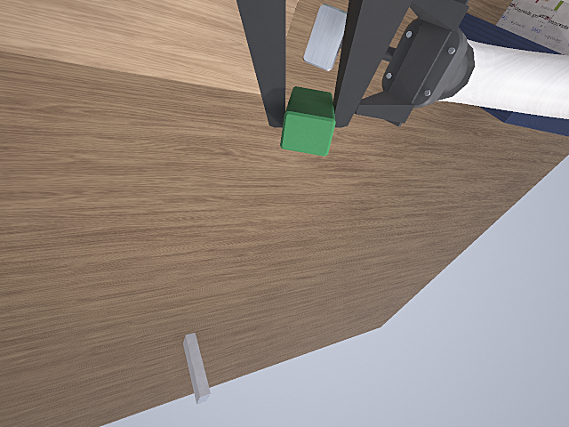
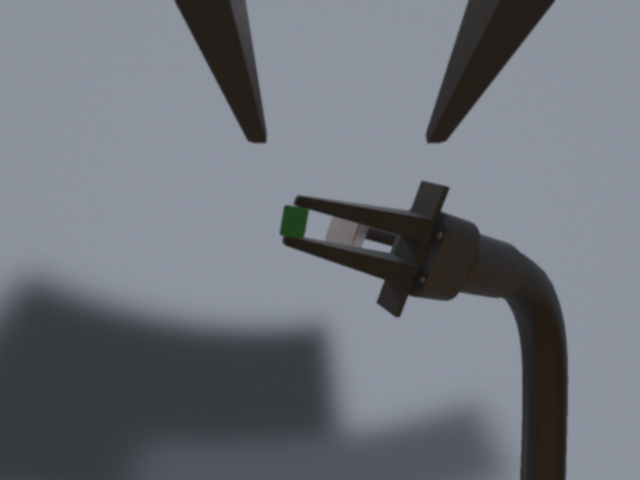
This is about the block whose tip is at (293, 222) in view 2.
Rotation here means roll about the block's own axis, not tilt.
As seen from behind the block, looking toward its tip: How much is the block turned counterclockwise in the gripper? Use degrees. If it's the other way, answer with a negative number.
-8.2
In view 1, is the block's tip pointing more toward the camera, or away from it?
away
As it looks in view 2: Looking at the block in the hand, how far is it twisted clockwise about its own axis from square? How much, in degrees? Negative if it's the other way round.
-8.2
